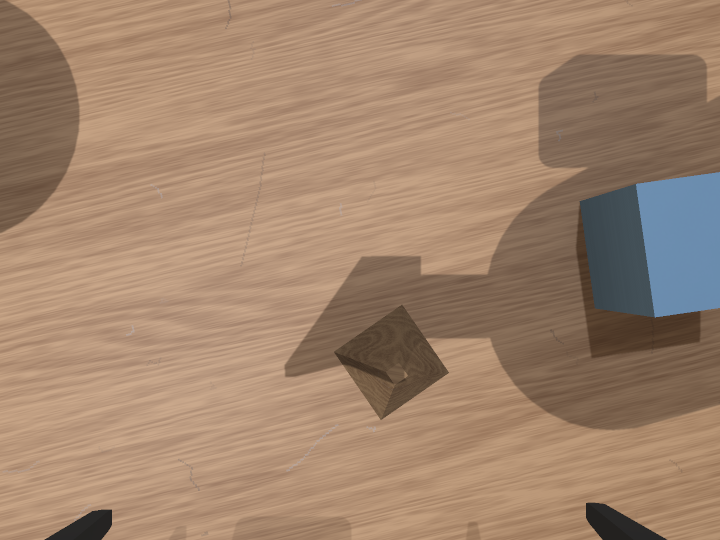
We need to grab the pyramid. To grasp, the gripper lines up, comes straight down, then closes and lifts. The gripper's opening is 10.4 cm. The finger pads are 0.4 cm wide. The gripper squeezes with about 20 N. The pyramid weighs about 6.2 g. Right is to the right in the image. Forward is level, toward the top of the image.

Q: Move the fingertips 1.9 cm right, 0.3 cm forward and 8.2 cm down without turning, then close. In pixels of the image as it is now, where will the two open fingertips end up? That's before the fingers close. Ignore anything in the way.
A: (261, 408) and (542, 405)

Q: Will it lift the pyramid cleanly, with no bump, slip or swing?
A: No

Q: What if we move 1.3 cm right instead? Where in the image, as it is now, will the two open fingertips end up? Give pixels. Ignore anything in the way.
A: (173, 516) and (645, 510)

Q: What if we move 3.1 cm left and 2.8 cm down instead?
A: (39, 471) and (426, 466)

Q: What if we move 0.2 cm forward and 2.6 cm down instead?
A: (154, 464) and (544, 460)

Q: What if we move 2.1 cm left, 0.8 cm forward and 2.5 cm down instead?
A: (73, 445) and (467, 441)
